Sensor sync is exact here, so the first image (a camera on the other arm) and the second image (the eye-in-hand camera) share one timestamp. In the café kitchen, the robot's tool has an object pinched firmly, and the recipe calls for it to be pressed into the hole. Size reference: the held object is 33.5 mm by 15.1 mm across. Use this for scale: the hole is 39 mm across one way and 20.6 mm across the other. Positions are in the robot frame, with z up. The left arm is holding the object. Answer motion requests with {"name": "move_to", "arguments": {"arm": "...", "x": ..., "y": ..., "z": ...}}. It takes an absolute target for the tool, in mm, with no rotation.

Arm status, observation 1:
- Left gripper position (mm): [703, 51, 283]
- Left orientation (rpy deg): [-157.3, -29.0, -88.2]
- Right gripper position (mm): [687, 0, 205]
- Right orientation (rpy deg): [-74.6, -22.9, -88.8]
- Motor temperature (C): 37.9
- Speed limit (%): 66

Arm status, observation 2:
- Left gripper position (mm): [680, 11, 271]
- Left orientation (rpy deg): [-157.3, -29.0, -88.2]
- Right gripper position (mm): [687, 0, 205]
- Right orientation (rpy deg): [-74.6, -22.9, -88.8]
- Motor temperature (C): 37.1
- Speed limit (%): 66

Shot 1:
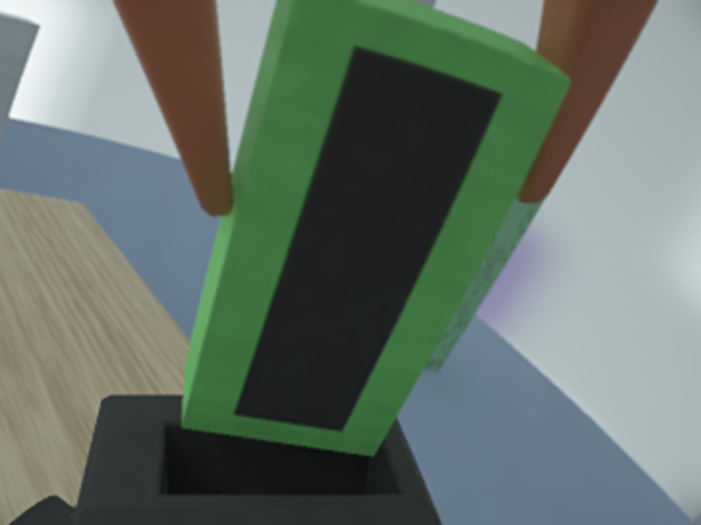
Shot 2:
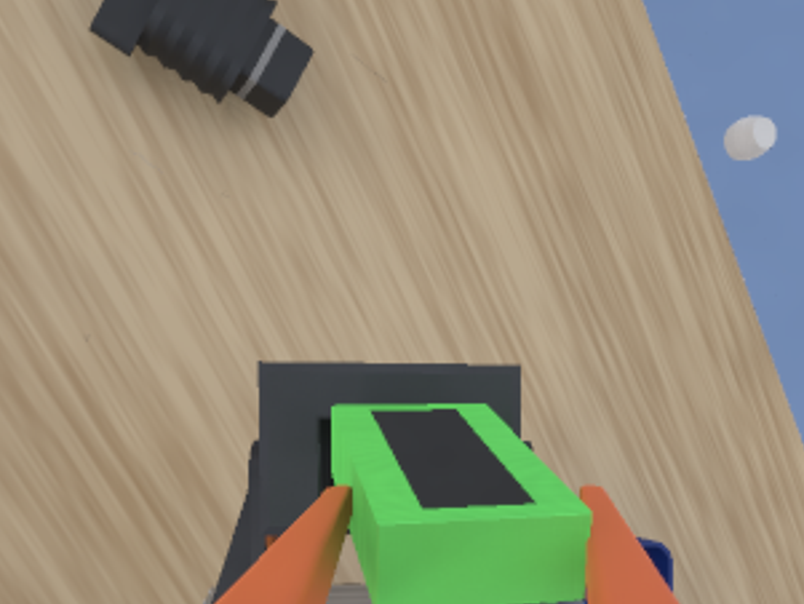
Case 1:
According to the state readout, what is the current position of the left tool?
[680, 11, 271]

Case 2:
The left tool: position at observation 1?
[703, 51, 283]

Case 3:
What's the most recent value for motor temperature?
37.1 C

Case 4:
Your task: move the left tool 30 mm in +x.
{"name": "move_to", "arguments": {"arm": "left", "x": 710, "y": 11, "z": 271}}
